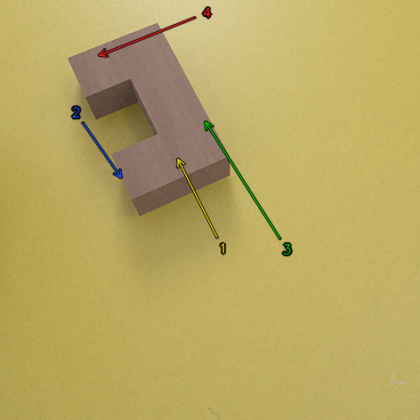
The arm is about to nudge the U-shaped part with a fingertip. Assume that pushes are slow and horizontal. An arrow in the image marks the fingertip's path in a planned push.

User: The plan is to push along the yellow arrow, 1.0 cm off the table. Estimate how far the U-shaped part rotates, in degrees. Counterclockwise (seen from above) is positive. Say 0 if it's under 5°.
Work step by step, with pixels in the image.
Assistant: The push goes from (217, 237) to (178, 159).
In the image, it goes mostly up.
The center of mass is at (154, 114).
The push's line passes through the center of mass.
Pushing up, through the center of mass, slides it with almost no turn.
Answer: 0
